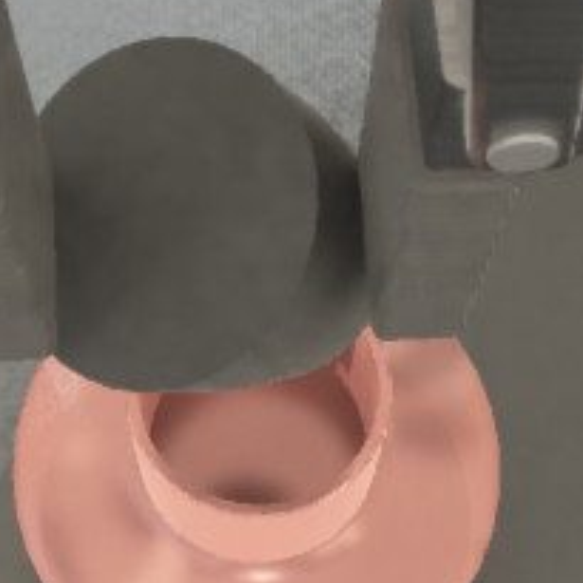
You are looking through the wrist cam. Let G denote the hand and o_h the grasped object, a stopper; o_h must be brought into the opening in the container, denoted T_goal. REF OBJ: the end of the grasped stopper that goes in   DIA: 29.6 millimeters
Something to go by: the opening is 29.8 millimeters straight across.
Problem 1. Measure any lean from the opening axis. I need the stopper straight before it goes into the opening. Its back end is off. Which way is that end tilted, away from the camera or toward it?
Toward the camera.

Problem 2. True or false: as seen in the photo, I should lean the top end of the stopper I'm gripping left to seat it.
False

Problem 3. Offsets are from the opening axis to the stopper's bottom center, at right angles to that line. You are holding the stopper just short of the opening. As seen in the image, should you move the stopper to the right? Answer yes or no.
No

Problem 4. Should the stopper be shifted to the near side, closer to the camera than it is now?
Yes

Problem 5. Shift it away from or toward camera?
Toward
